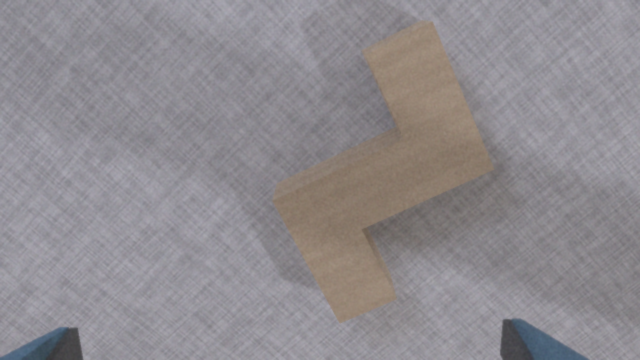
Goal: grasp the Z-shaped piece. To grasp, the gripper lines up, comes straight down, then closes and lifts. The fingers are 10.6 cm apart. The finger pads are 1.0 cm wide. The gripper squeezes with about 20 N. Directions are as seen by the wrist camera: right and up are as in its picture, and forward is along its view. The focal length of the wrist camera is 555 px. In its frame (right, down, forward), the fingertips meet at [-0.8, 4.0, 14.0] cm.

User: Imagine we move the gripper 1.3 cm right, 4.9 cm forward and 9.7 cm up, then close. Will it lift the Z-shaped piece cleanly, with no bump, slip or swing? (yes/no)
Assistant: no

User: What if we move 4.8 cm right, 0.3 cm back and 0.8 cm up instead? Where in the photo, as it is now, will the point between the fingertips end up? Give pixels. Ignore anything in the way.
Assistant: [484, 311]

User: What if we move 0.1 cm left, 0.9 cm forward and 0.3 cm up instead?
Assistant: [288, 318]

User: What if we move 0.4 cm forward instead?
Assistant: [291, 335]

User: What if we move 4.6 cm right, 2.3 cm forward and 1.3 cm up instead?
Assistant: [452, 272]

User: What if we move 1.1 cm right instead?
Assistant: [332, 340]
